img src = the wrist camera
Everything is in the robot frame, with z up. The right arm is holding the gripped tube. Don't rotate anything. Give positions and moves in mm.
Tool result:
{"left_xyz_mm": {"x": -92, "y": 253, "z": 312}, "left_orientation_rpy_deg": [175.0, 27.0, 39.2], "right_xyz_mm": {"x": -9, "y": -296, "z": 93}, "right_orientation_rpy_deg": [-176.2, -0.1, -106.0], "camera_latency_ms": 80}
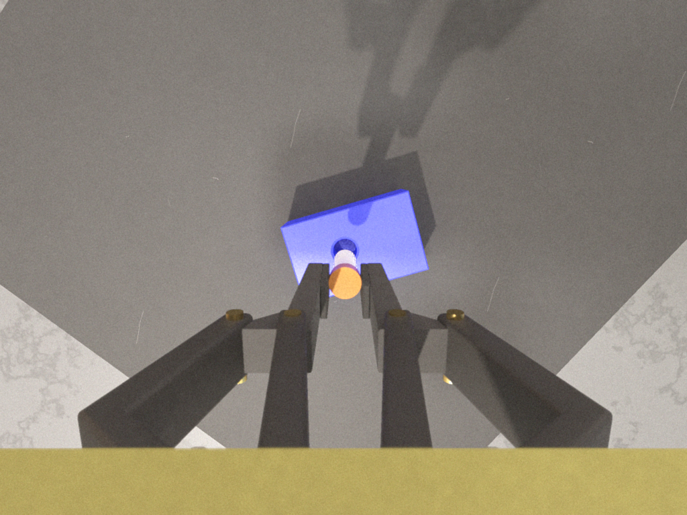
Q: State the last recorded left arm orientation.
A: [175.0, 27.0, 39.2]

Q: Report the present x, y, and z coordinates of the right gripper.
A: {"x": -9, "y": -296, "z": 93}
